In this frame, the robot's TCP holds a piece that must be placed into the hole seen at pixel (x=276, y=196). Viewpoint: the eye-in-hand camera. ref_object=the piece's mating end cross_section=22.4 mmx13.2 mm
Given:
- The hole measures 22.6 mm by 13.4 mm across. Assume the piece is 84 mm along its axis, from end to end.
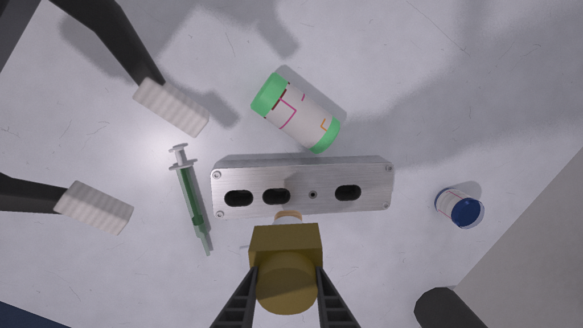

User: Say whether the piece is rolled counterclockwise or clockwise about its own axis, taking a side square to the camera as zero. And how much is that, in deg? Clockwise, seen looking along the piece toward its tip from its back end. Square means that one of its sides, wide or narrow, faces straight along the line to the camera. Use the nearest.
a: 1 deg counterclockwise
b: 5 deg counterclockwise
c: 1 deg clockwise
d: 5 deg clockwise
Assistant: b
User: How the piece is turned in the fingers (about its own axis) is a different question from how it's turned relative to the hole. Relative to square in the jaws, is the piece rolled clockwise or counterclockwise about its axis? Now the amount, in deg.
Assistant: counterclockwise, 3 deg
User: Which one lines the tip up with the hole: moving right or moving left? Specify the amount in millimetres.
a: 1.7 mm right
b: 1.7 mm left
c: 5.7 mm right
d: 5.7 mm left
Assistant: d
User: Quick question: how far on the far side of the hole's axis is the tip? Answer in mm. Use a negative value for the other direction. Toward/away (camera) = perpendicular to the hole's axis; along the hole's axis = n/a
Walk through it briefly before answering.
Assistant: Tip at (288, 217), hole at (276, 196)
Gap along the axis ≈ 17.6 mm
Pushed straight in, it lands at (285, 208)
Its miss has a component of 13.5 px farther from the camera
Scale that way ≈ 1.06 px/mm
Offset = 13.5 / 1.06 = 12.7 mm
Answer: 12.7
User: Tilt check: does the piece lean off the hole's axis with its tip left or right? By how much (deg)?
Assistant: right, 7 deg
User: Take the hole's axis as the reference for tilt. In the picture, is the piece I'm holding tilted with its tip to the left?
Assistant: No
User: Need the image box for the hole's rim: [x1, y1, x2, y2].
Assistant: [263, 188, 289, 203]
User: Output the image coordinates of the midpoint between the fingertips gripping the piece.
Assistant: (286, 275)
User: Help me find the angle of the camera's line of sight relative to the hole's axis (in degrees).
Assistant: 23 deg
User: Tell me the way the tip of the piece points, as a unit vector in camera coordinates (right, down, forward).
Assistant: [0.00, -0.29, 0.96]
